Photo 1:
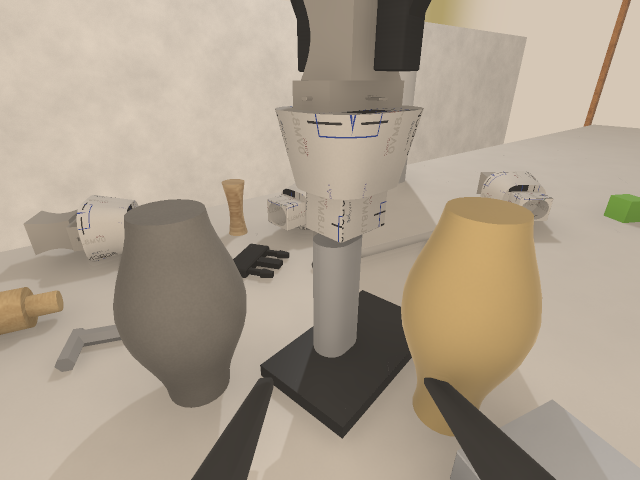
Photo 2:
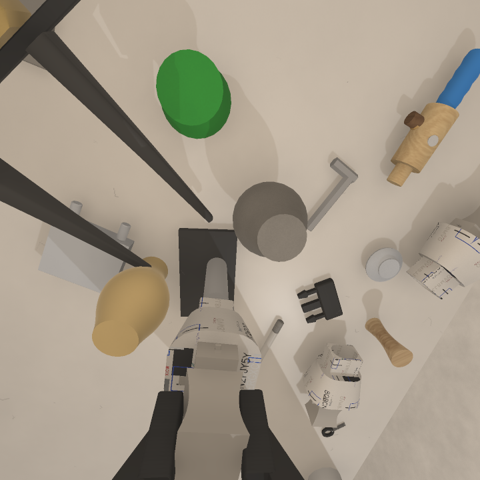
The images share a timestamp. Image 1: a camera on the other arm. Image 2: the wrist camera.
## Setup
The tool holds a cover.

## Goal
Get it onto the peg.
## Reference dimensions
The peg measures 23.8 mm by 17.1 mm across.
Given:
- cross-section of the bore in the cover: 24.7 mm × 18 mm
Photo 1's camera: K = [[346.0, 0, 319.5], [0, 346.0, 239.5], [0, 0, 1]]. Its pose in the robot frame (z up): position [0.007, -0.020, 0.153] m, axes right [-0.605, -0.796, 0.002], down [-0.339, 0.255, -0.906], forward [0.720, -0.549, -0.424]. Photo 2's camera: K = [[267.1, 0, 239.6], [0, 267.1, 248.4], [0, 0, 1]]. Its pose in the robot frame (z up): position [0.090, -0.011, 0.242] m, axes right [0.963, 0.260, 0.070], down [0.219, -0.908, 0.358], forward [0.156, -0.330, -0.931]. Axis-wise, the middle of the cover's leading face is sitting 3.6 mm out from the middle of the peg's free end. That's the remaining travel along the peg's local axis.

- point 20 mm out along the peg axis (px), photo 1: x=339, y=191
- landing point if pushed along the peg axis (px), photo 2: x=214, y=313
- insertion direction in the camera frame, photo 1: [0.00, 0.91, 0.42]
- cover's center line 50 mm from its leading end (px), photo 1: x=350, y=102
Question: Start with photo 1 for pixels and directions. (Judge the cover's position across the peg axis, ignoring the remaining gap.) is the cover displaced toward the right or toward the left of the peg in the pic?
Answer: toward the right
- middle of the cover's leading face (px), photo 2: x=214, y=317
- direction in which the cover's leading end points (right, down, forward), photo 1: [0.00, 0.91, 0.42]
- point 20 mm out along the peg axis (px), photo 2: x=215, y=327
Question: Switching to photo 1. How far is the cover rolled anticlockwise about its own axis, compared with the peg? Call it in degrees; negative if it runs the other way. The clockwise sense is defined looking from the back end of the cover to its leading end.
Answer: -6
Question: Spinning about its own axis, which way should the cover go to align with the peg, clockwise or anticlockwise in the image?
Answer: It should go anticlockwise.
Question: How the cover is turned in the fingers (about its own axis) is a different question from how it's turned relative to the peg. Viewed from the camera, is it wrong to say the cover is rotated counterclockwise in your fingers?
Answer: Yes
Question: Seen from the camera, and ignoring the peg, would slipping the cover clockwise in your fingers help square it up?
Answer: No
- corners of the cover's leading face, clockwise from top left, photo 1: x=304, y=227, x=349, y=212, x=385, y=224, x=340, y=243
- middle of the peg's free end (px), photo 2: x=215, y=308
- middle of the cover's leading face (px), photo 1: x=345, y=226
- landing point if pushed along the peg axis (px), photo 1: x=345, y=233
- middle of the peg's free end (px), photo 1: x=337, y=236
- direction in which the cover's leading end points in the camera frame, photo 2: [-0.07, -0.36, 0.93]
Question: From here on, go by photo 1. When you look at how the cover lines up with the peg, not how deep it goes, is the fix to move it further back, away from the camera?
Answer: No
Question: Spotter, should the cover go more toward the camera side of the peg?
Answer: Yes
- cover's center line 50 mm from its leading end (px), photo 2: x=212, y=379
